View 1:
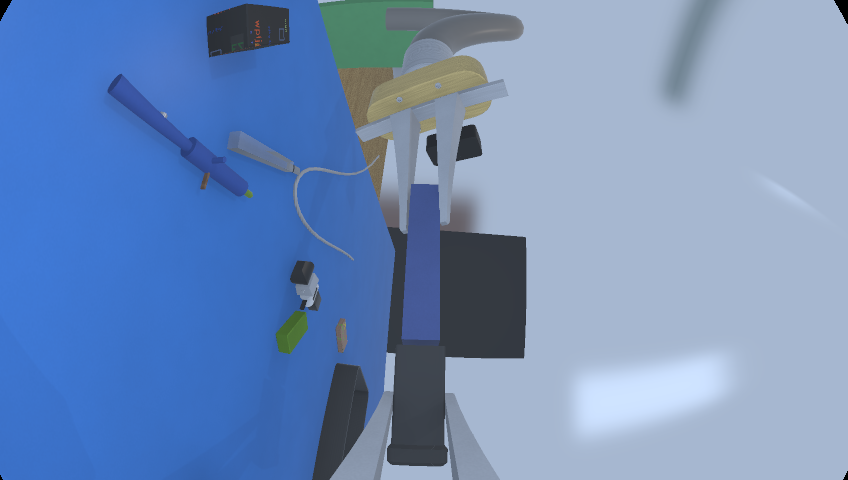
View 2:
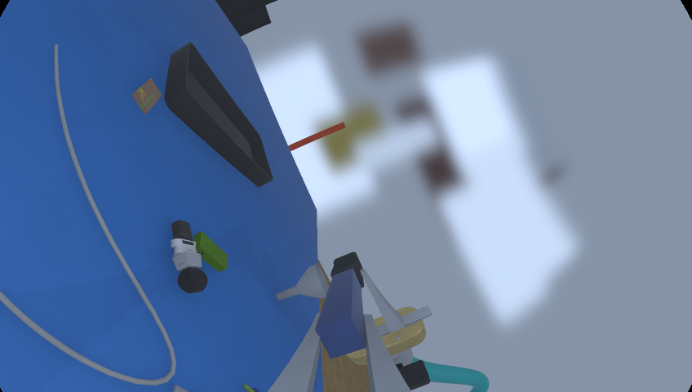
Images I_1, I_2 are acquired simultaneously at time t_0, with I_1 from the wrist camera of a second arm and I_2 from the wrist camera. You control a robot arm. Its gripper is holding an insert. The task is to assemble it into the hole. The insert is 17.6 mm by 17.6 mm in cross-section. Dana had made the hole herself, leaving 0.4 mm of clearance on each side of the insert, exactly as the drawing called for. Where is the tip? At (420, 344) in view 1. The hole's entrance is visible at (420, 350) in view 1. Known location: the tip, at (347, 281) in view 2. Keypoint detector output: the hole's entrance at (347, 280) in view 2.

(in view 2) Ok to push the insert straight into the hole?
Yes. It's lined up and straight, so slide it straight in.
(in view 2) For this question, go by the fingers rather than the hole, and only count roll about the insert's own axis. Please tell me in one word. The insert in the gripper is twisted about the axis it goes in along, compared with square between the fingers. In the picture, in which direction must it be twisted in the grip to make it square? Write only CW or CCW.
CW
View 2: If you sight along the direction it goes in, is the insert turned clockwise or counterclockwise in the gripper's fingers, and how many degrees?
Counterclockwise, 25 degrees
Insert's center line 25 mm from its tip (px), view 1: (422, 297)
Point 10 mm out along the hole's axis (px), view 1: (421, 330)
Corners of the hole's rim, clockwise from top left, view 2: (332, 274), (353, 266), (361, 285), (341, 293)
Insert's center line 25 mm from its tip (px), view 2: (346, 290)
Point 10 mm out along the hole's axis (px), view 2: (347, 283)
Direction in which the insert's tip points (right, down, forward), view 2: [0.04, 0.03, 1.00]
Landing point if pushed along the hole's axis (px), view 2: (347, 279)
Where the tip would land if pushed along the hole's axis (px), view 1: (420, 350)
